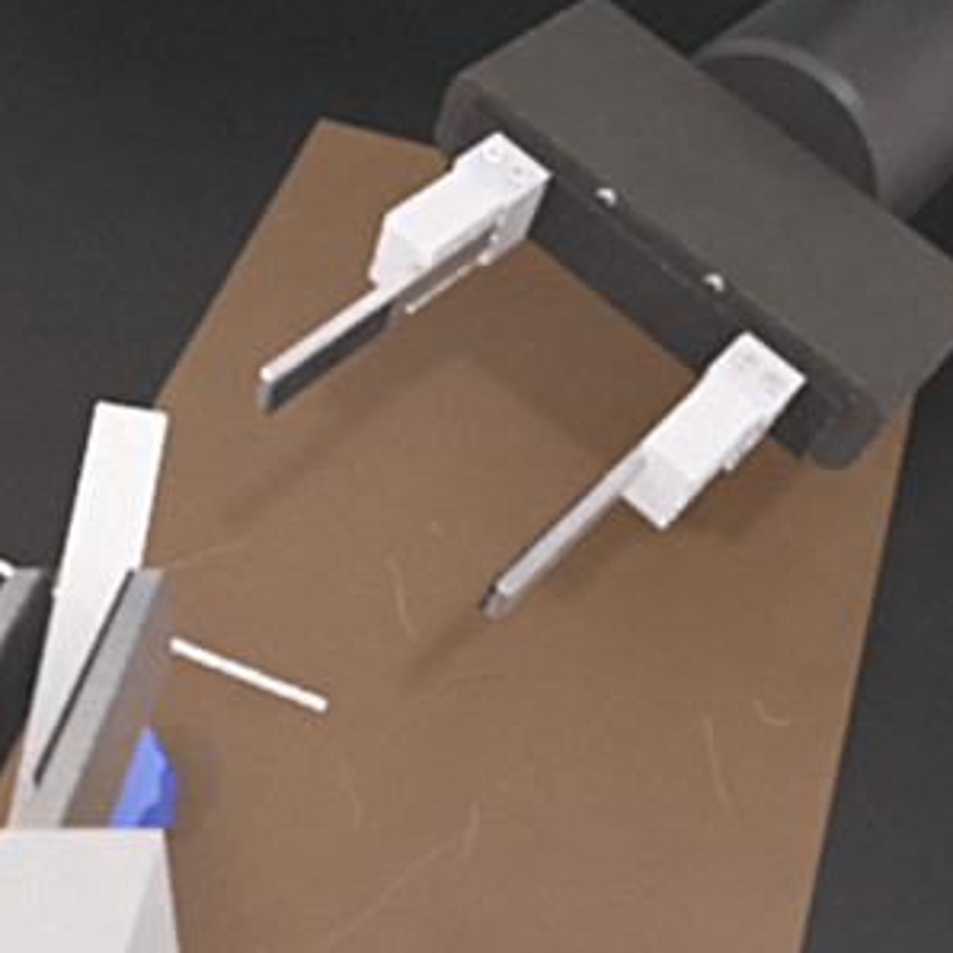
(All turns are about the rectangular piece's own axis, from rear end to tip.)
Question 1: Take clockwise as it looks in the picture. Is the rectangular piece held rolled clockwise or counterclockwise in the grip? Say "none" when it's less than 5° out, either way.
clockwise
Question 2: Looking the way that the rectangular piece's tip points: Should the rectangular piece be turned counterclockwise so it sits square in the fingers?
yes
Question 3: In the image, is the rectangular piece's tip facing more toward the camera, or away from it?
away
